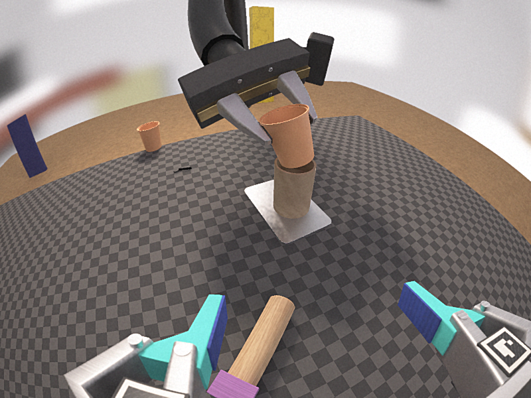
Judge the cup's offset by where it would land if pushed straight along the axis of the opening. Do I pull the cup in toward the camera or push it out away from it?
Push it out away from the camera, 3.4 mm.
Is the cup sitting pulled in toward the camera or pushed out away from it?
Pulled in toward the camera, 3.4 mm.
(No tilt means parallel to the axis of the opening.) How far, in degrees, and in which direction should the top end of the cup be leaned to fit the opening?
18° to the right
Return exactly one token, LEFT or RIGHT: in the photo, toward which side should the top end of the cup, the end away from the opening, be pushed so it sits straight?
RIGHT
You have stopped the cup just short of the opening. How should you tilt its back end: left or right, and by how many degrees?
Right, 18°
